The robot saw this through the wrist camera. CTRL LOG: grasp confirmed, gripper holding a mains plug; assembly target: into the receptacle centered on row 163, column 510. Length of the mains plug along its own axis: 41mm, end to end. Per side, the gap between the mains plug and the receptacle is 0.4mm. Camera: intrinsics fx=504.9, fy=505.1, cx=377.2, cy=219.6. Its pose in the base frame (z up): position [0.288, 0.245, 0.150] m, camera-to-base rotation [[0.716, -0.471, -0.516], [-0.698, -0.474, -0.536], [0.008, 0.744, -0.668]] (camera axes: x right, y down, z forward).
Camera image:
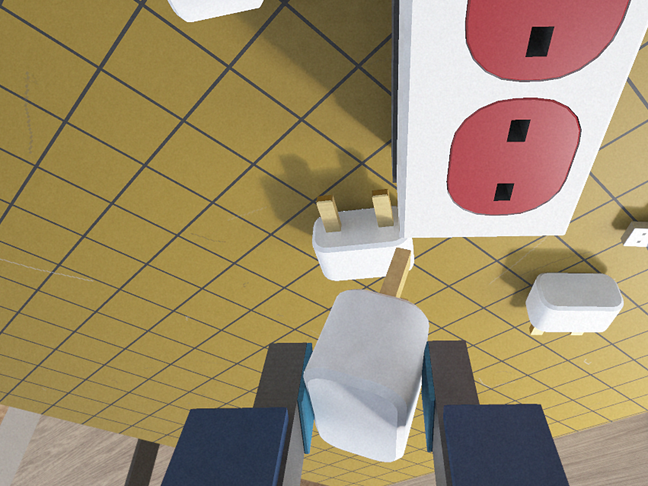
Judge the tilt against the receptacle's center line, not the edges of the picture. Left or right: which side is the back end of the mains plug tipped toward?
Left
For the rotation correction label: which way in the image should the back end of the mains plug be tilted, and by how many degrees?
Right, 17°
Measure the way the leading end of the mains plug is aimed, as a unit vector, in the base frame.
[0.20, -0.23, -0.95]
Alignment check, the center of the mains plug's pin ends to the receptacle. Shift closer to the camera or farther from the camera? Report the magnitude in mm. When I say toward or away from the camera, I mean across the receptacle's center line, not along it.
closer, 16.6 mm
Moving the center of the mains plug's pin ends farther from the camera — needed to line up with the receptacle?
no
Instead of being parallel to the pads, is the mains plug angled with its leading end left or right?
right
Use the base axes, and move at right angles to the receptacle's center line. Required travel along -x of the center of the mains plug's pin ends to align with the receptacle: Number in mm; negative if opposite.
-37.3
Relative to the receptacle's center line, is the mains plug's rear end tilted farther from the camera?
no
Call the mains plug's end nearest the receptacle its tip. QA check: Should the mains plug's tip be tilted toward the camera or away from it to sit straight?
The tip should be tilted 5° toward the camera.
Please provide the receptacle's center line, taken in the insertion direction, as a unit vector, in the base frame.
[0.00, 0.00, -1.00]
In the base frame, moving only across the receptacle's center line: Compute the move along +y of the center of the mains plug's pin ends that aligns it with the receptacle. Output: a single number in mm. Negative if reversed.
-3.8
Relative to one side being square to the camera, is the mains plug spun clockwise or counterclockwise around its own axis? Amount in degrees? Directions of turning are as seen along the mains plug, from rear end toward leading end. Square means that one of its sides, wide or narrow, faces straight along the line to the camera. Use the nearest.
counterclockwise, 10°
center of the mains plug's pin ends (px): x=402, y=280
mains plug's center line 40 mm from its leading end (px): x=356, y=418
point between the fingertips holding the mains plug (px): x=368, y=367
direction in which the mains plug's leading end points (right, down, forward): [0.29, -0.70, 0.66]
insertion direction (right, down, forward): [-0.01, -0.74, 0.67]
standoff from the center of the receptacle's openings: 21.9 mm
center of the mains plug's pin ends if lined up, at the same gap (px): x=527, y=223
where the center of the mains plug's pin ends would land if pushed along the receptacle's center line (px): x=399, y=221
